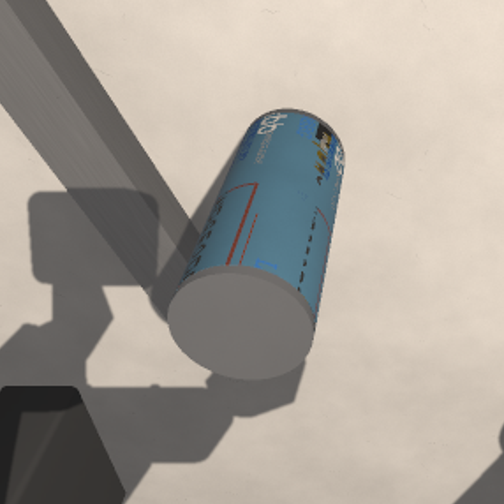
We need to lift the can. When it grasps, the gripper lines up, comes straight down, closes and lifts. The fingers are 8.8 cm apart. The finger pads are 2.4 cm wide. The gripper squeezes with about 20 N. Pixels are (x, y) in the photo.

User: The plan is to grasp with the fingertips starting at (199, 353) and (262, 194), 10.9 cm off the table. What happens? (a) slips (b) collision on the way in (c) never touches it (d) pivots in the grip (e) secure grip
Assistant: e
